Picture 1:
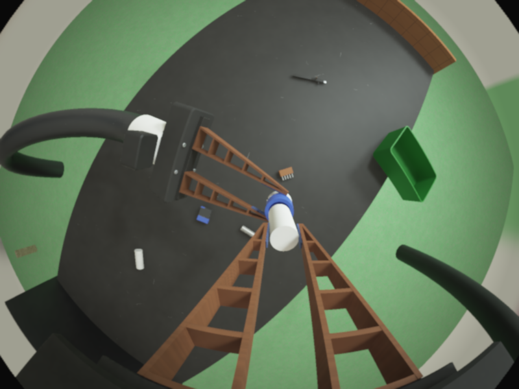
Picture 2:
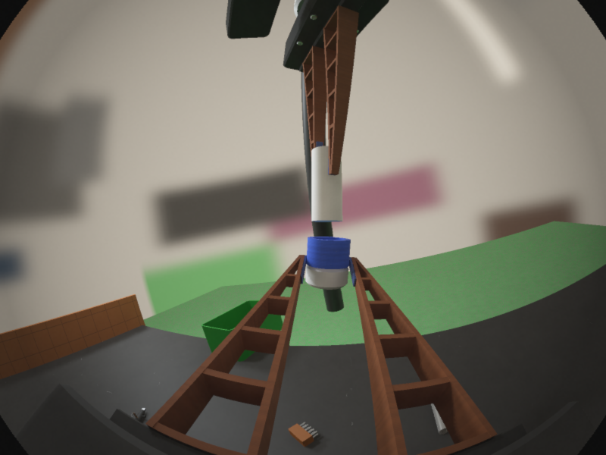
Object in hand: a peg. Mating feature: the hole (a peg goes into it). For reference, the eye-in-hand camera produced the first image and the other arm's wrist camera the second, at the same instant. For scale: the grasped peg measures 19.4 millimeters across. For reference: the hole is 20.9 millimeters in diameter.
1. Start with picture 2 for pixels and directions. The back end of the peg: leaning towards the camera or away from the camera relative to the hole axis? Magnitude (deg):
3° away

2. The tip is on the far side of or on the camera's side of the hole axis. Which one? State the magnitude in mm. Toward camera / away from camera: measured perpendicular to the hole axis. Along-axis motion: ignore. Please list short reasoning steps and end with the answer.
Picture 2: tip at (327, 221), hole at (329, 238)
Picture 1: tip at (279, 214), hole at (279, 212)
Let g be the gap along the axis, d the offset away from picture 2's camera, and s the offset to the right in picture 2
s ≈ -1.8 mm
In picture 2 it looks 10.7 mm out along the axis: 1.0 g + 0.08 d = 10.7
In picture 1 it looks 0.1 mm across the axis (right is positive): 0.89 d - 0.46 s = 0.1
Solving: g = 10.8 mm, d = -0.8 mm
=> 0.8 mm to the camera's side

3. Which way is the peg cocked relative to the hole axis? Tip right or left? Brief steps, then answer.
Tip at (327, 221)
30 mm back along its center line: (326, 174)
If it were straight, that would be at (329, 173)
The difference has a component of 2.2 px left
At about 1.56 px/mm, that's 2.2 / 1.56 = 1.4 mm
Its back end leans asin(1.4 / 30) = 3° that way, so its tip points right
=> Right

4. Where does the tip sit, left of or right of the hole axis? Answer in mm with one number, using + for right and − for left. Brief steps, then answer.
Tip at (327, 221), hole at (329, 238)
Gap along the axis ≈ 10.8 mm
Pushed straight in, it lands at (326, 238)
Its miss has a component of 2.8 px left
Scale that way ≈ 1.58 px/mm
Offset = 2.8 / 1.58 = 1.8 mm
=> -1.8

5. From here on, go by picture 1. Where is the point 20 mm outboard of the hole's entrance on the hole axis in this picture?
(279, 220)

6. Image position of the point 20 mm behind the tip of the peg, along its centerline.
(281, 223)

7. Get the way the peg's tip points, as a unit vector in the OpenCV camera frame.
[0.02, -0.26, 0.97]

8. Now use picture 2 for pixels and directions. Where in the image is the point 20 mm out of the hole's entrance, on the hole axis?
(330, 206)

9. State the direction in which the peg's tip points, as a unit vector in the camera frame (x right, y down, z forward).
[0.00, 1.00, -0.03]

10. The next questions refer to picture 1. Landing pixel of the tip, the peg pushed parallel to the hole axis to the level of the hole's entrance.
(279, 210)
